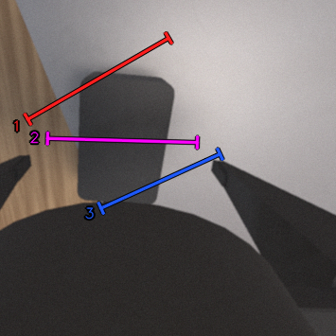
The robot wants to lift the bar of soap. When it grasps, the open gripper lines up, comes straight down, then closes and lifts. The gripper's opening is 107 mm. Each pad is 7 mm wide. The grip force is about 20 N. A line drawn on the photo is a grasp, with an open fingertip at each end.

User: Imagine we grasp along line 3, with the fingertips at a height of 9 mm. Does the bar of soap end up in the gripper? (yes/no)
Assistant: no
